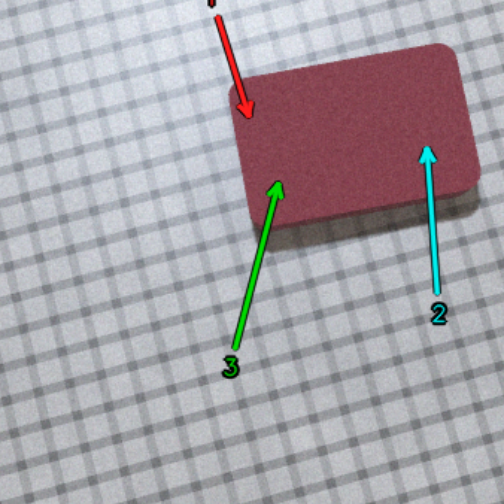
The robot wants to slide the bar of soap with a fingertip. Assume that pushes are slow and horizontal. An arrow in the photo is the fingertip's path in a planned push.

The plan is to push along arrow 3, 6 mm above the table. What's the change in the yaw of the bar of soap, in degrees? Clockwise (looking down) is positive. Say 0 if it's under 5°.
21
